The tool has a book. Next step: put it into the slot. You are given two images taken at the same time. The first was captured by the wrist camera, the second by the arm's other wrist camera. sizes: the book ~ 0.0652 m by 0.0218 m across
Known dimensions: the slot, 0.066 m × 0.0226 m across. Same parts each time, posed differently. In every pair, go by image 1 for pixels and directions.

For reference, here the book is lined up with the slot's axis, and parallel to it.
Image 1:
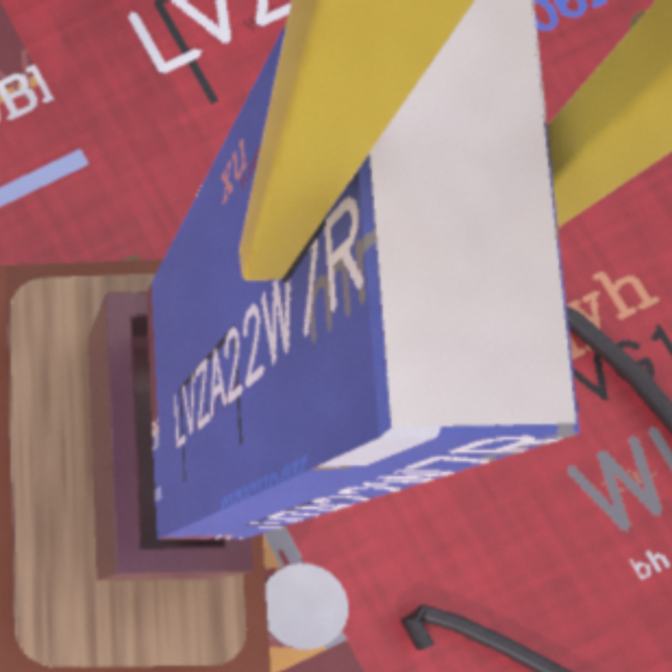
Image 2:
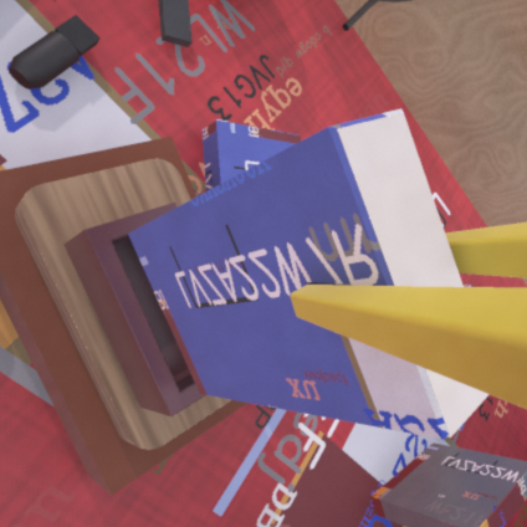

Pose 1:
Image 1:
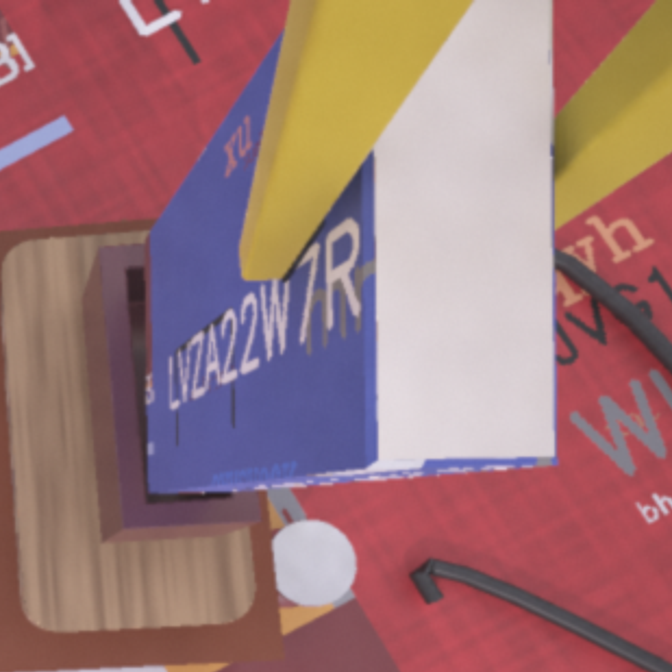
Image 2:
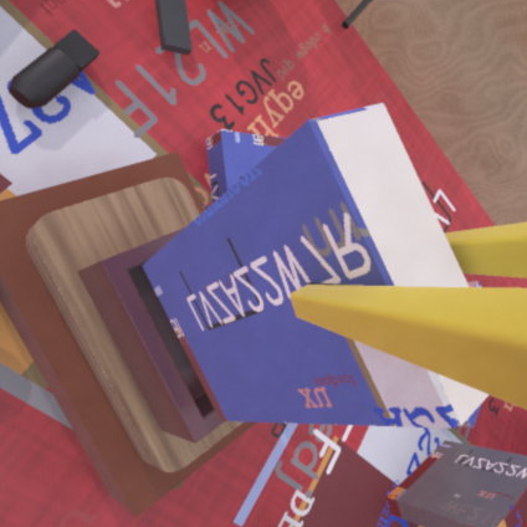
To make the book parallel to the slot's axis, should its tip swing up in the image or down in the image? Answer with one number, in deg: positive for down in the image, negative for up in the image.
7.4

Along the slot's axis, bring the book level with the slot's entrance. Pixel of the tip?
[176, 380]

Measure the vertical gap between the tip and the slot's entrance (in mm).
12.5 mm

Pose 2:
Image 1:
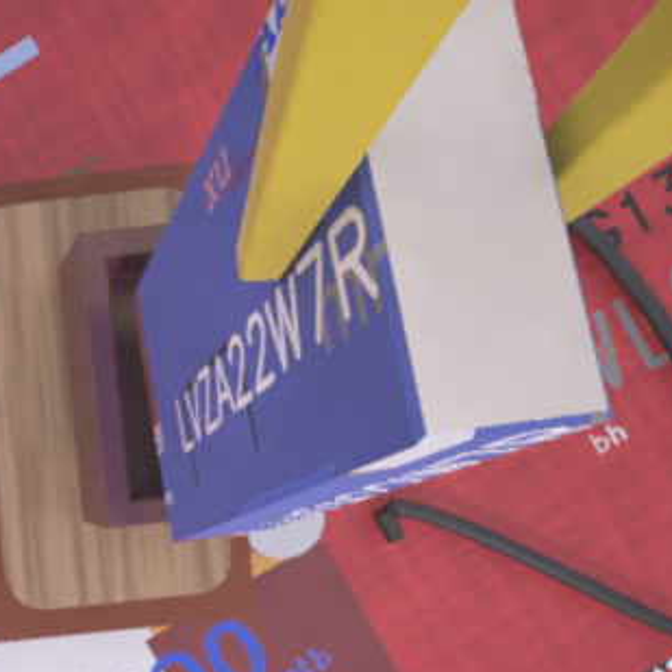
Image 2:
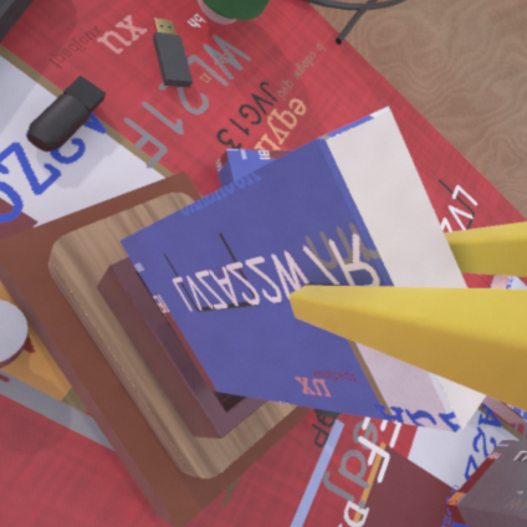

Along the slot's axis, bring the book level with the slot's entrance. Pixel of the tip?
[180, 416]

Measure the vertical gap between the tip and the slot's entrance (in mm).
11.6 mm

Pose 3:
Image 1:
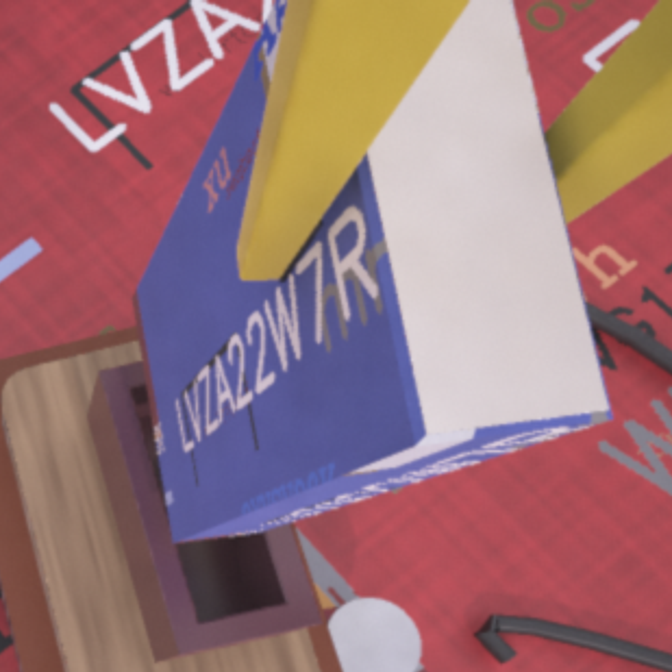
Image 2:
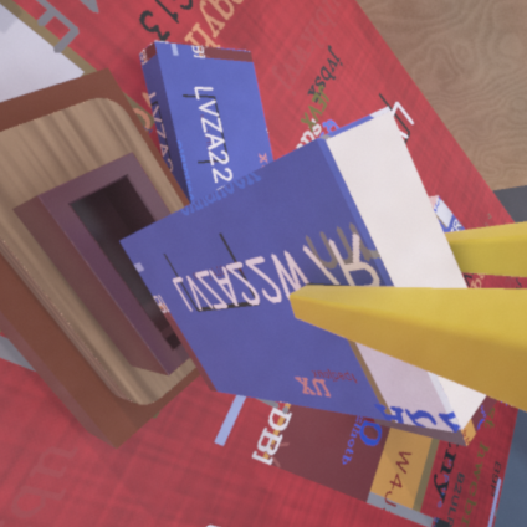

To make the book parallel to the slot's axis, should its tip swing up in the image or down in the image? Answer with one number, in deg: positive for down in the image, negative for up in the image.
5.7

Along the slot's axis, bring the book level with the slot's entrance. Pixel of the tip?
[185, 427]

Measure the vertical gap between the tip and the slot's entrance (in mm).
11.0 mm

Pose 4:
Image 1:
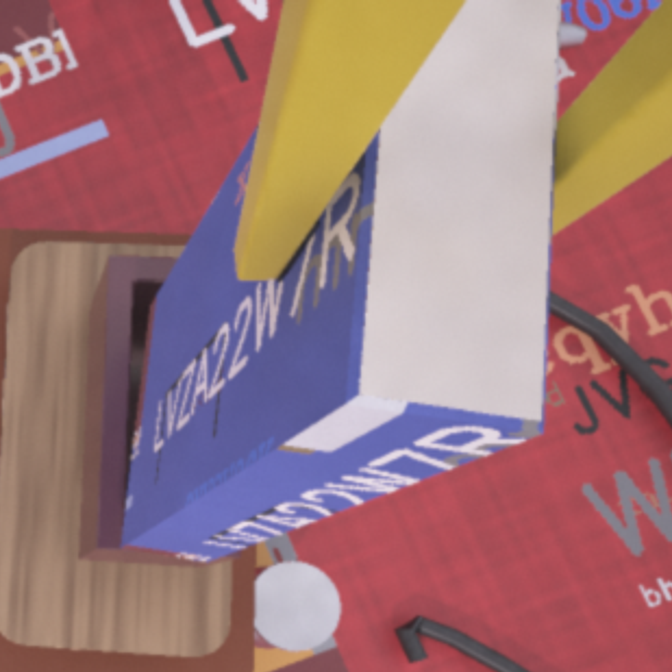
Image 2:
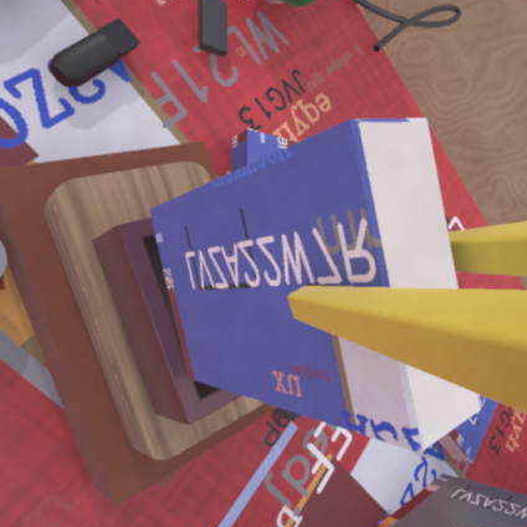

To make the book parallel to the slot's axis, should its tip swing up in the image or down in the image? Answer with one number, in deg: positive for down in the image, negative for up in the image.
-2.8

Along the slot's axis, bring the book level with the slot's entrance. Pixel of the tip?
[173, 435]

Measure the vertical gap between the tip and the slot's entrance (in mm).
4.3 mm

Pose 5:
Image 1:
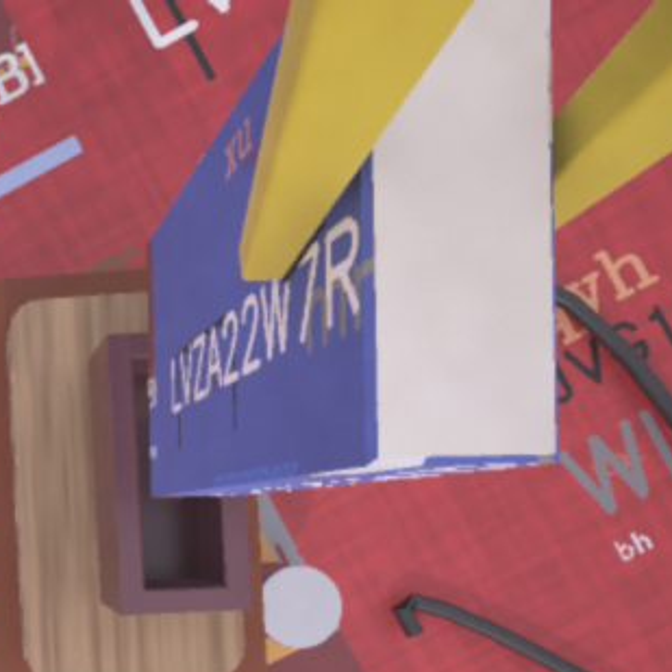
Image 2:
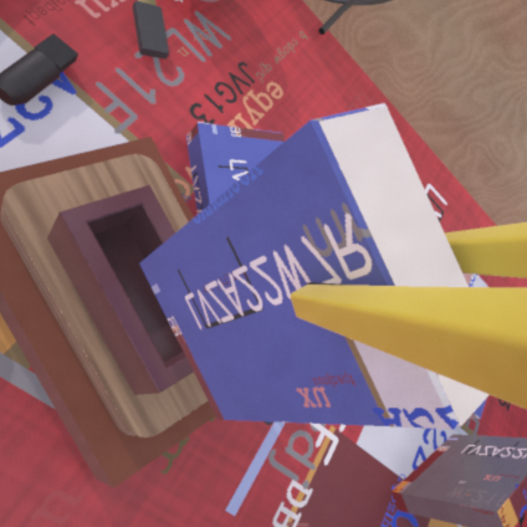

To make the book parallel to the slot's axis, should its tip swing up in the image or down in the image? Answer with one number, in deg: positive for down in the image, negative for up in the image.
0.0

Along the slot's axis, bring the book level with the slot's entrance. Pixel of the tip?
[171, 383]

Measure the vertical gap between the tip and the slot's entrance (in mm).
21.1 mm
